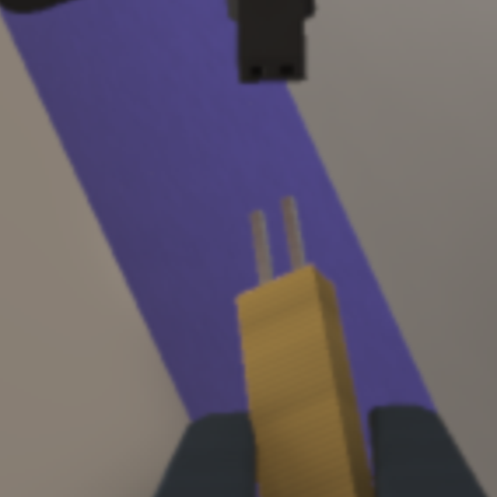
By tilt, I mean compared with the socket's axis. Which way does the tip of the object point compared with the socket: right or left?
Left
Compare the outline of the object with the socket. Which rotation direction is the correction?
Clockwise
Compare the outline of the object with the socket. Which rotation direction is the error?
Counterclockwise
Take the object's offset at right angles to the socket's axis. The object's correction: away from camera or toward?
Away from the camera.
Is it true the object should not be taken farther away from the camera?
No
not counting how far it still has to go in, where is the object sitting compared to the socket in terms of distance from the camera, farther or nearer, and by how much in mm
nearer, 2 mm
